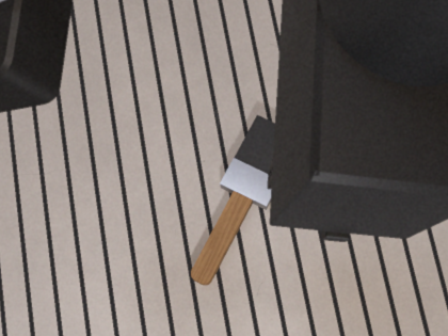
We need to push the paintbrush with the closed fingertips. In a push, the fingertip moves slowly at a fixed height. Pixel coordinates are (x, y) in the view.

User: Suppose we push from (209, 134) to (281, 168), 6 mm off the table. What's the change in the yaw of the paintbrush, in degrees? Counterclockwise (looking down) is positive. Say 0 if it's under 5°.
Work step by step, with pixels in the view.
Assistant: In the view, it goes mostly right.
The center of mass is at (246, 190).
The push's line passes above the center of mass.
Pushing right, above the center of mass, turns it clockwise.
Answer: -31
